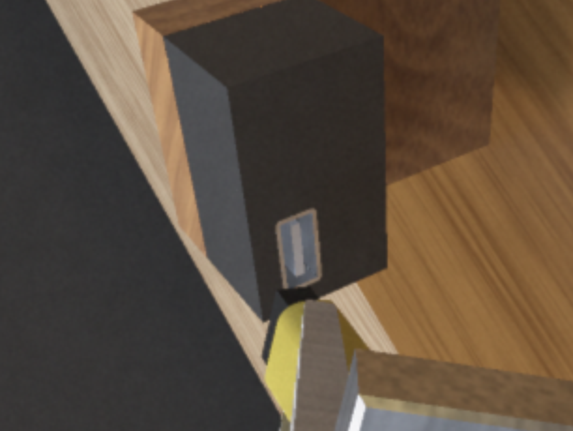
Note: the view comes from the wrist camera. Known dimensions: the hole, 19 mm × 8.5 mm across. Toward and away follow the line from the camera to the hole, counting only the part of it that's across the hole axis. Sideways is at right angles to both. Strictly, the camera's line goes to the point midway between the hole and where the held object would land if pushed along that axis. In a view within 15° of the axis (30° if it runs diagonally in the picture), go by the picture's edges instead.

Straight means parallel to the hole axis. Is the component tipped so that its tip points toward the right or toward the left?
Its tip points toward the right.
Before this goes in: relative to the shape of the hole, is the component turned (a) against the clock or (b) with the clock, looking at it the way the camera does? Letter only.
b
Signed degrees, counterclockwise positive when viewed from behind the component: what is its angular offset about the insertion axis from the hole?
-16.8
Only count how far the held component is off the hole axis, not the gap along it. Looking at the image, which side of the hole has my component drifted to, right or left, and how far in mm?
Left, 13.3 mm
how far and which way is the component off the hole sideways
13.3 mm left
